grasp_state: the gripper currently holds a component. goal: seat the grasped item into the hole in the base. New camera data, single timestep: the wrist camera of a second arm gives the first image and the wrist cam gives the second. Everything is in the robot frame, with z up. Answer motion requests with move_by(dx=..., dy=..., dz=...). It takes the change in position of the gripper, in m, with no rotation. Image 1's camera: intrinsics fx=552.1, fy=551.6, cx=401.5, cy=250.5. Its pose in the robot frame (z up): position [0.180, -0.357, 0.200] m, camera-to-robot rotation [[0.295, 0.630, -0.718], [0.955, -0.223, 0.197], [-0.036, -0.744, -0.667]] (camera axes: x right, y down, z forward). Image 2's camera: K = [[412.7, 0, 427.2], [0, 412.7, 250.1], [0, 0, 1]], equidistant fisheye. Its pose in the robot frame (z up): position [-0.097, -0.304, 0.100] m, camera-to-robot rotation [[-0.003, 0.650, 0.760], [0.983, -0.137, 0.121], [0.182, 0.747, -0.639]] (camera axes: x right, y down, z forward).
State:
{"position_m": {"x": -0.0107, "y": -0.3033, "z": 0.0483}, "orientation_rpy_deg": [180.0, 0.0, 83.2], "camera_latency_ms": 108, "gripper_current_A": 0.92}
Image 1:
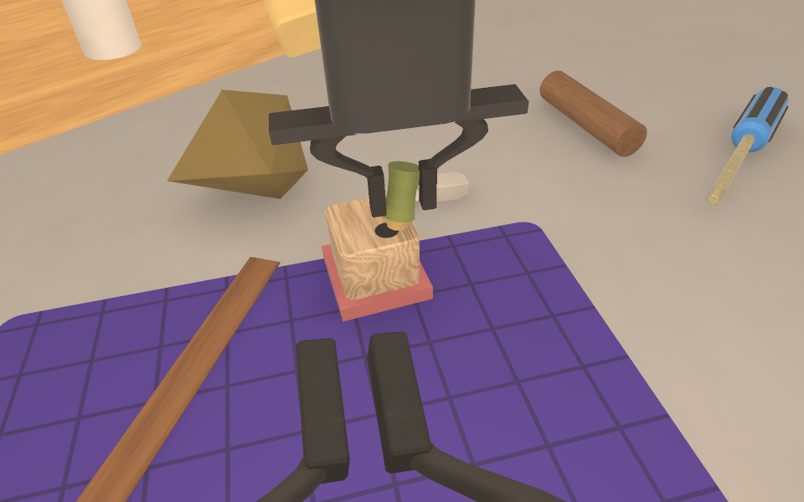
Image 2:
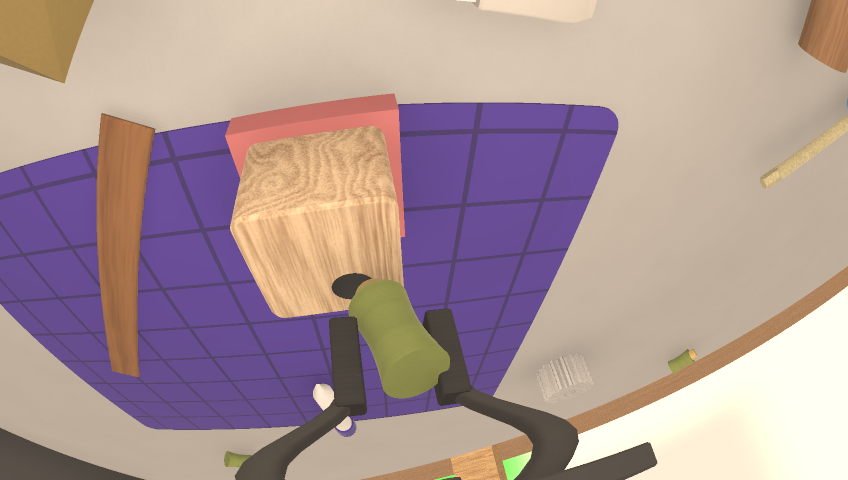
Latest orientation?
[180.0, 0.0, 83.2]
